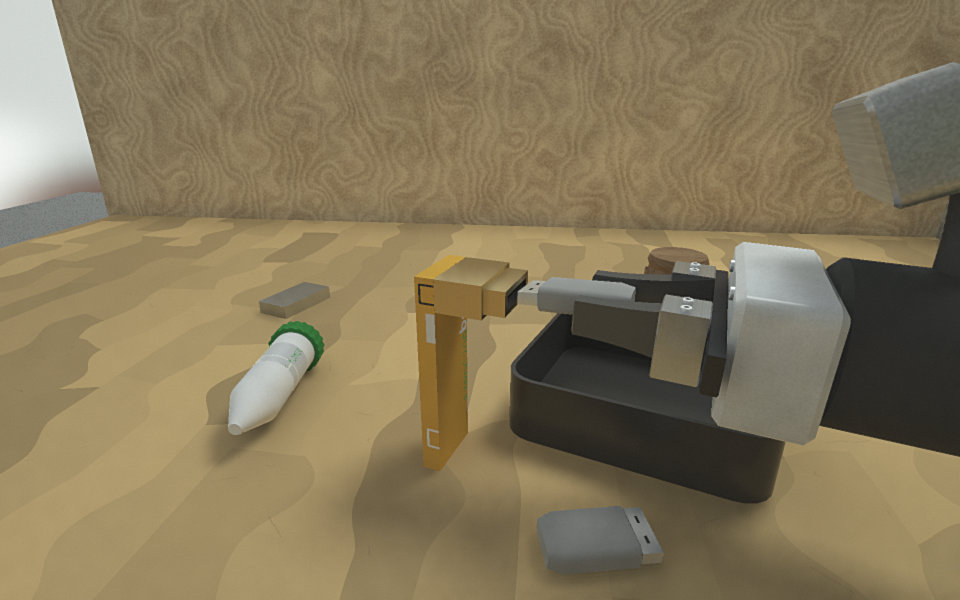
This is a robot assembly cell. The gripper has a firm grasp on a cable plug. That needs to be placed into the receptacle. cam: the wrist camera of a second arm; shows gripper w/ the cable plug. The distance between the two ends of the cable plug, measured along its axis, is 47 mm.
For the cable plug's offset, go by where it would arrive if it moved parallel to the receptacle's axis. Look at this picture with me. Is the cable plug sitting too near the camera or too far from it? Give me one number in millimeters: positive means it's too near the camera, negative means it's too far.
-2 mm

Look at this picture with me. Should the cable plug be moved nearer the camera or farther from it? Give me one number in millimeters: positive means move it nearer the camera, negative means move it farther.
+2 mm

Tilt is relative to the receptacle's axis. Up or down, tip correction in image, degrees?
Up 3°

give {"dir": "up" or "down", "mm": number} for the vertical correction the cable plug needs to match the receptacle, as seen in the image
{"dir": "down", "mm": 1}

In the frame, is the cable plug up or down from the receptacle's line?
It's up from the line in the frame.
